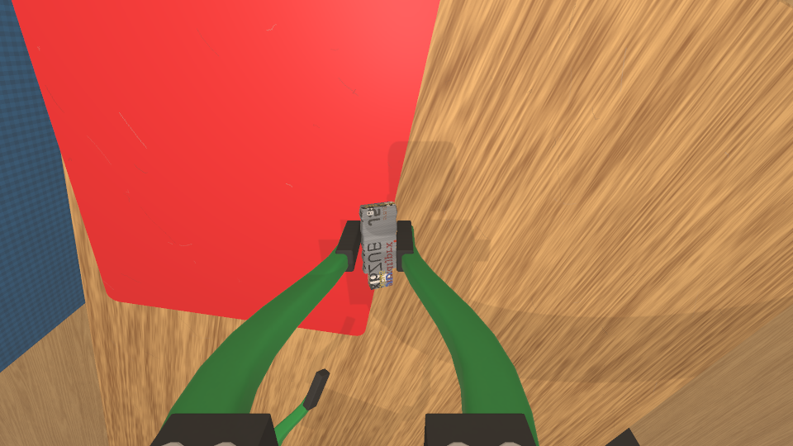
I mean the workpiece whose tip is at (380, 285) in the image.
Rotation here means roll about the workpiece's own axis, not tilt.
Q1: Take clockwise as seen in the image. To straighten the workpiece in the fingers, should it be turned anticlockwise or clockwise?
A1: Clockwise
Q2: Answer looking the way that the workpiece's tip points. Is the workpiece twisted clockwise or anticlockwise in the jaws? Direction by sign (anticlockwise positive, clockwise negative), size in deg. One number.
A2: 20
